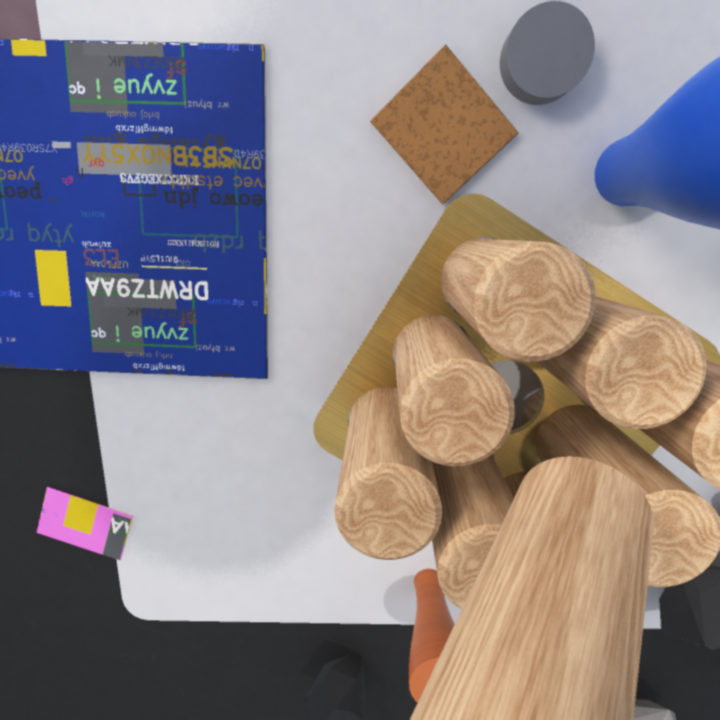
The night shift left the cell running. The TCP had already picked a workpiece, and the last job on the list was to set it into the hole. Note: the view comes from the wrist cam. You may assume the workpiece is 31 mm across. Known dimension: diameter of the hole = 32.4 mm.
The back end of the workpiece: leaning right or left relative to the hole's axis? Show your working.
Tip at (583, 506)
50 mm back along its center line: (534, 676)
If it were straight, that would be at (702, 668)
The difference has a component of 143.8 px left
At about 6.14 px/mm, that's 143.8 / 6.14 = 23.4 mm
Its back end leans asin(23.4 / 50) = 28° that way, so its tip points right
Answer: Left
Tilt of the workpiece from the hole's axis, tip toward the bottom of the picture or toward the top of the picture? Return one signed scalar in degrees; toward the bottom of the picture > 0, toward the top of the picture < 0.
-11
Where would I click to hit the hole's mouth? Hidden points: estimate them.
(504, 398)
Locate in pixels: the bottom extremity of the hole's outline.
(502, 434)
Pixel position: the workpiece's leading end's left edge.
(529, 488)
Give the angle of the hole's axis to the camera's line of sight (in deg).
22
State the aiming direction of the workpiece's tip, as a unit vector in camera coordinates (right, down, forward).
[0.51, -0.38, 0.78]
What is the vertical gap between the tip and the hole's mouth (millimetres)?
87.6
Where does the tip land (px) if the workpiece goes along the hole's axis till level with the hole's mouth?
(504, 398)
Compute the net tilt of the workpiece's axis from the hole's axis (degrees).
30
